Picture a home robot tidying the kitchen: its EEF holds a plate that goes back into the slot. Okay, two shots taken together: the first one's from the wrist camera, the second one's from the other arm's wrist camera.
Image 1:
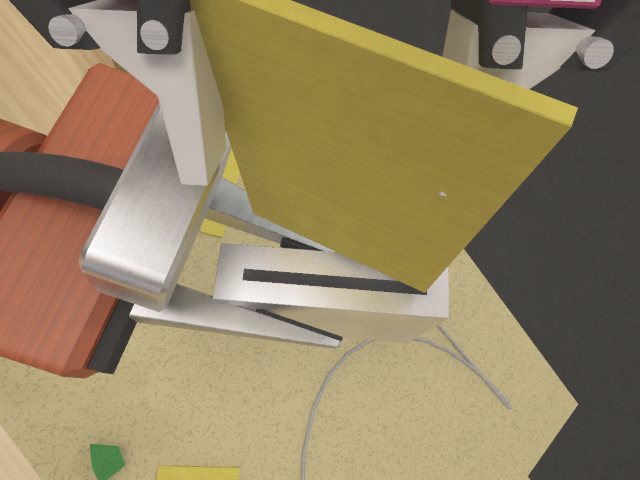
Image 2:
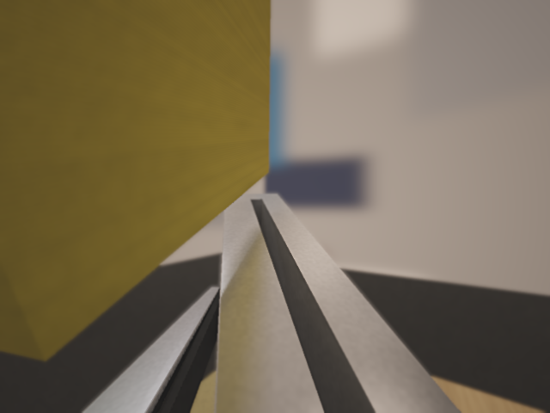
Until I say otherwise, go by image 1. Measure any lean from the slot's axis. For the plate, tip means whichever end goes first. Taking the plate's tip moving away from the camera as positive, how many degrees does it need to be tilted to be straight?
2°
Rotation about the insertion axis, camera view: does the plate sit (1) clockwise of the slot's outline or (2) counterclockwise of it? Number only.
1
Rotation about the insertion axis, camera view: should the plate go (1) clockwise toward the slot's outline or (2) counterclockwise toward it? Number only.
2
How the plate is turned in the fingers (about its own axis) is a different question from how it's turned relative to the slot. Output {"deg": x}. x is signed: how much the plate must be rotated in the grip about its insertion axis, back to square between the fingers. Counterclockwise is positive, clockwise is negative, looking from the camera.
{"deg": 24}
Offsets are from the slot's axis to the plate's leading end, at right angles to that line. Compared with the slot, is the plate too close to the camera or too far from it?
Too far
